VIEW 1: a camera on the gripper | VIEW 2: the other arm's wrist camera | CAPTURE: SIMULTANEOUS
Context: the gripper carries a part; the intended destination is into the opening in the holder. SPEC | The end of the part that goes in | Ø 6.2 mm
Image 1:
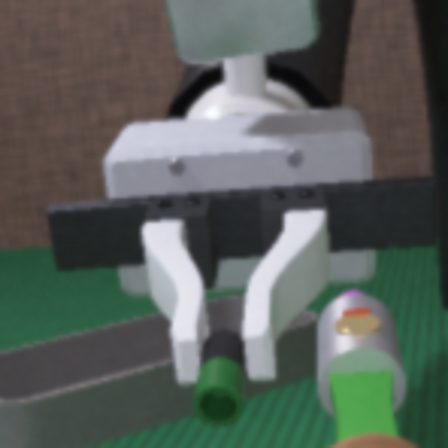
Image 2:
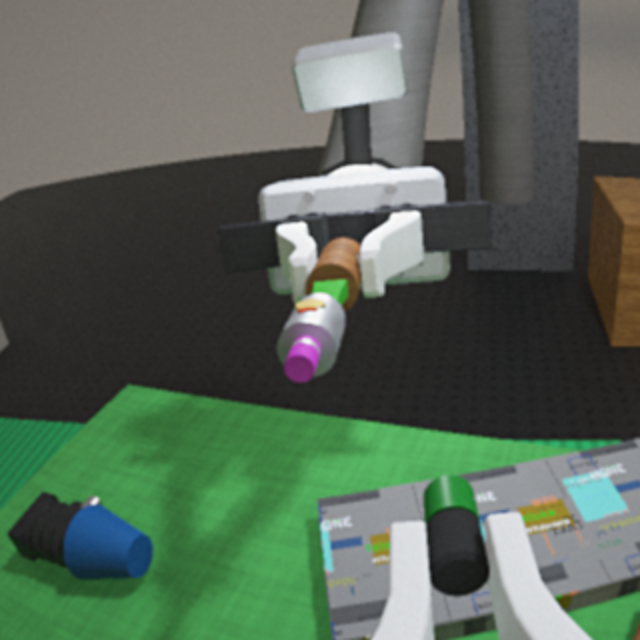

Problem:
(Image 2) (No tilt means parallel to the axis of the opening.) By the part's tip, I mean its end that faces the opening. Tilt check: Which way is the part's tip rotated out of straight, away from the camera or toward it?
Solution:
The tip is rotated 2° away from the camera.
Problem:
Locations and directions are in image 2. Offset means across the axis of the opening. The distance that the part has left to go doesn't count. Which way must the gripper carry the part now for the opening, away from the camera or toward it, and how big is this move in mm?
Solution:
Away from the camera, 20 mm.
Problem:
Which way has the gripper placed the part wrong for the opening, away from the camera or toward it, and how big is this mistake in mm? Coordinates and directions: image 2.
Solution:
Toward the camera, 20 mm.
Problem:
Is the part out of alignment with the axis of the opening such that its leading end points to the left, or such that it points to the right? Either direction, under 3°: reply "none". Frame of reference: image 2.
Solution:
none
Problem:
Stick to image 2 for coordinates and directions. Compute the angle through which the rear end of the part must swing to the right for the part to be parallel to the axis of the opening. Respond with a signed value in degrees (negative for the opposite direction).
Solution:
-1
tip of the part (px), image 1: [353, 307]
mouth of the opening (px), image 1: [218, 406]
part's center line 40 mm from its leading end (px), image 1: [366, 429]
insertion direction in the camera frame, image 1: [-0.02, -0.40, 0.91]
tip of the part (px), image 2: [299, 368]
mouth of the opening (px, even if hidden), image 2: [448, 495]
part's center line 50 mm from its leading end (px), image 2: [329, 293]
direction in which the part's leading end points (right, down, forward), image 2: [0.00, 0.42, -0.91]
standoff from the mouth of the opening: 11 mm
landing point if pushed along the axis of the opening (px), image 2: [290, 390]
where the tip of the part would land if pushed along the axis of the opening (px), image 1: [349, 281]
